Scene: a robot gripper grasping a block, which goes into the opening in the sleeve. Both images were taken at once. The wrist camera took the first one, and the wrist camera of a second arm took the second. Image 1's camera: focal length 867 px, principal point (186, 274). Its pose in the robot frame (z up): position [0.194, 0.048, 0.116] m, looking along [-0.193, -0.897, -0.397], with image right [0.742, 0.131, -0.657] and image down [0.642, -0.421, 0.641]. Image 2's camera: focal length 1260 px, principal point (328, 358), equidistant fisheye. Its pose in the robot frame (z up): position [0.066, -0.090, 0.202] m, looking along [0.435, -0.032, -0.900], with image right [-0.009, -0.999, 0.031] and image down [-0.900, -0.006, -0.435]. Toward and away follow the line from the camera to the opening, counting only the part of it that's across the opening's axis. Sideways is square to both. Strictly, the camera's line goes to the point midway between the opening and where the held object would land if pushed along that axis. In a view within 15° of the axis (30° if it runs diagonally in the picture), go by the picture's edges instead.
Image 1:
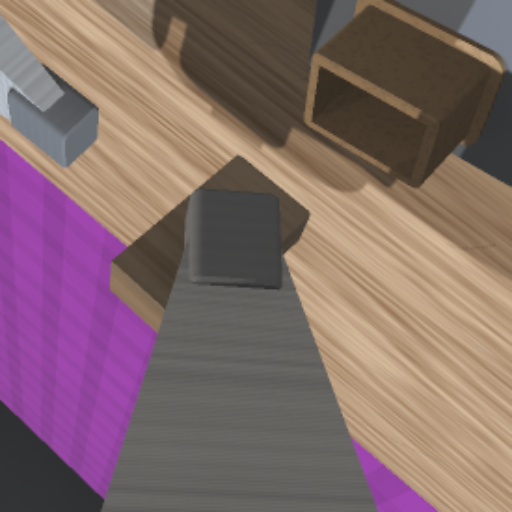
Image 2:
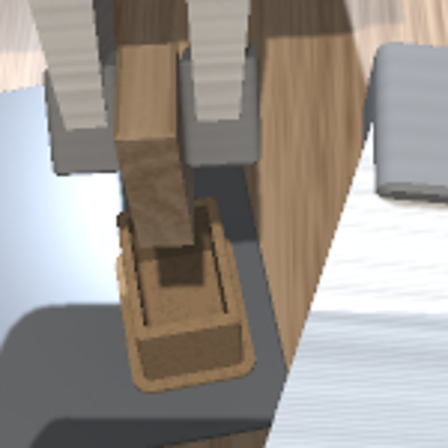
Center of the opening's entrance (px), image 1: (365, 123)
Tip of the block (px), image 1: (271, 194)
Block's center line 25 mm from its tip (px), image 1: (166, 289)
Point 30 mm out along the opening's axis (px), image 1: (256, 231)
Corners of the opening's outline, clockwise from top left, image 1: (319, 65), (427, 125), (410, 180), (311, 121)
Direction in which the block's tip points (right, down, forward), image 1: [0.68, -0.61, 0.41]
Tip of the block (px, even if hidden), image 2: (167, 204)
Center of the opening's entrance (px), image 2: (176, 264)
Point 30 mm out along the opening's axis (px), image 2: (161, 162)
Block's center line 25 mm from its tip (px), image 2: (149, 108)
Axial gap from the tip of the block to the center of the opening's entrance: 22.7 mm
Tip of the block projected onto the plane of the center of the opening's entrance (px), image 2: (178, 278)
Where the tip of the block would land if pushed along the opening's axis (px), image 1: (352, 116)
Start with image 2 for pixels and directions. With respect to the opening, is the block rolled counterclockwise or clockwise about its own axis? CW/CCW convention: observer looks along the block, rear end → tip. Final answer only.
Clockwise
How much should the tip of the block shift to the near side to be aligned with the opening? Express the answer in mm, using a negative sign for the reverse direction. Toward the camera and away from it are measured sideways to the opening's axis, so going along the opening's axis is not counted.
-2.6
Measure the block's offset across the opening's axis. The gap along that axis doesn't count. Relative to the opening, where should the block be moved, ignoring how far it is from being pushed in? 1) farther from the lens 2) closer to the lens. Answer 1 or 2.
1
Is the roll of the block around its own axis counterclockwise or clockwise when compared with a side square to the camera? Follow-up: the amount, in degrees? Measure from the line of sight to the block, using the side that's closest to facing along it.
Clockwise, 9.8 deg
